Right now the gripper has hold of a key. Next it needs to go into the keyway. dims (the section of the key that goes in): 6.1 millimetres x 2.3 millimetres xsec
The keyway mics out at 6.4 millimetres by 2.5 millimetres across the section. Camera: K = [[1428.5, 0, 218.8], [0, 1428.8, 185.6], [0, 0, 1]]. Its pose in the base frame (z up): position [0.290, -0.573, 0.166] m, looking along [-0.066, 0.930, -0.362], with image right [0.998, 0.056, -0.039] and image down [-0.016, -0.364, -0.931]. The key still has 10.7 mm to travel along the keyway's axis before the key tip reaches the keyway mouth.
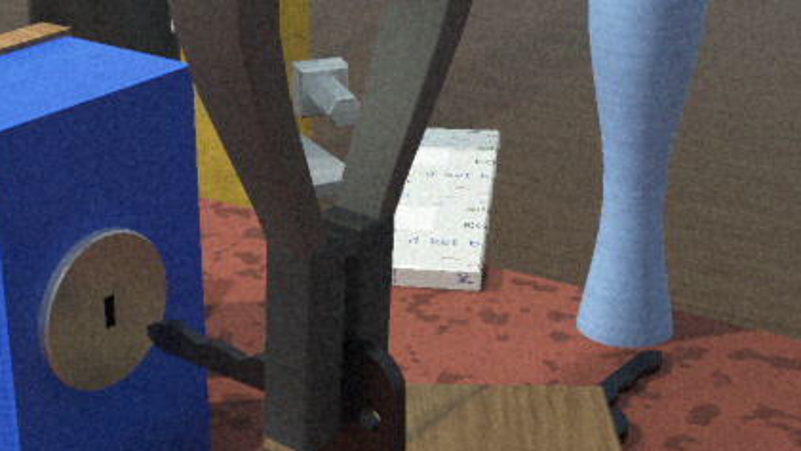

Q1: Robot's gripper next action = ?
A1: It's lined up and straight, so guide it straight in.

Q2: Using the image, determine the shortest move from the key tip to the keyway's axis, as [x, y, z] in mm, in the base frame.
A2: [0.0, 0.0, 0.1]

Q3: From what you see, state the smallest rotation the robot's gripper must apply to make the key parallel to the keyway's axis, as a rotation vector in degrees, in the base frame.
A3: [0, 0, 0]

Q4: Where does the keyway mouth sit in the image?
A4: (109, 311)

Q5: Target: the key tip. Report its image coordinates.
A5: (151, 328)

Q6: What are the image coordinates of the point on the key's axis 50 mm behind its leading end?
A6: (378, 415)

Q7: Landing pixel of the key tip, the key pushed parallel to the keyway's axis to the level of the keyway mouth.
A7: (110, 312)
